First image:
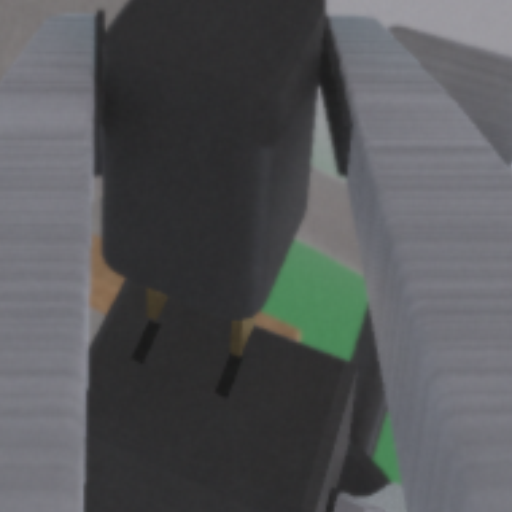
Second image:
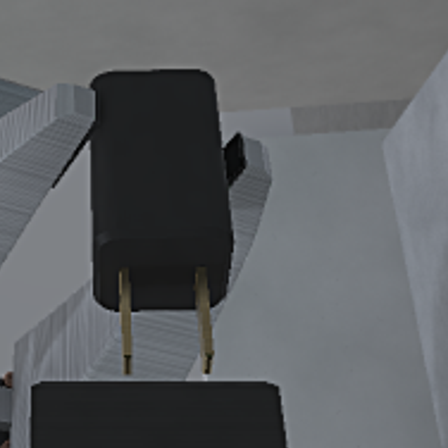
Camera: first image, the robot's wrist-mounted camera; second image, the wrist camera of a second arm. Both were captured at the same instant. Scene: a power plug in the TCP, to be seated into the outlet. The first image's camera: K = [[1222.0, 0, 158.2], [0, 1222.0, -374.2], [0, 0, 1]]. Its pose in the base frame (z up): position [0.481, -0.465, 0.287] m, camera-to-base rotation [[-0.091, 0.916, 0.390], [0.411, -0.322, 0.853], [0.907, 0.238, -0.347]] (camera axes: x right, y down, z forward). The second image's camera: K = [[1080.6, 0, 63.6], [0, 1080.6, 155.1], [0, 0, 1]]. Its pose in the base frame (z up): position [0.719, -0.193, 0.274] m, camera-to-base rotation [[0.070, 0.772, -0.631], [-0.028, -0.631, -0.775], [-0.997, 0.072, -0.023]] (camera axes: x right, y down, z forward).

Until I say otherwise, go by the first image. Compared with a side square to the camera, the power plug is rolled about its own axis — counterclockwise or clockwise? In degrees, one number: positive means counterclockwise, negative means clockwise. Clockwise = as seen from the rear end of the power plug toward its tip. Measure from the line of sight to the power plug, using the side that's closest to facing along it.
-20
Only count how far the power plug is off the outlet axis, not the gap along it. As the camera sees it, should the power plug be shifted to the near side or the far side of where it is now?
the near side
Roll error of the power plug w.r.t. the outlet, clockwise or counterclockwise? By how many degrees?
clockwise, 2°
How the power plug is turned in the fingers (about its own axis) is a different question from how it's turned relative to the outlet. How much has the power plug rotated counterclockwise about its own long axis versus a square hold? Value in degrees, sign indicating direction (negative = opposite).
-26
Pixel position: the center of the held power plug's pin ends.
[201, 320]
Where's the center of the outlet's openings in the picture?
[187, 358]
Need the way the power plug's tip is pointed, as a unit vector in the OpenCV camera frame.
[-0.03, 0.93, 0.36]
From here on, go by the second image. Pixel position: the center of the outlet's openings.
[177, 407]
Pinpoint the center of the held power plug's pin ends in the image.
[167, 366]
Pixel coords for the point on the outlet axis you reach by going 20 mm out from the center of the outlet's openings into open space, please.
[169, 296]
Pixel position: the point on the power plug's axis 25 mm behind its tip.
[159, 236]
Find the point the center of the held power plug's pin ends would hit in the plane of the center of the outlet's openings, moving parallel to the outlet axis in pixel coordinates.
[170, 401]
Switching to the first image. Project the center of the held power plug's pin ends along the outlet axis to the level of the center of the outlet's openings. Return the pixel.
[199, 350]
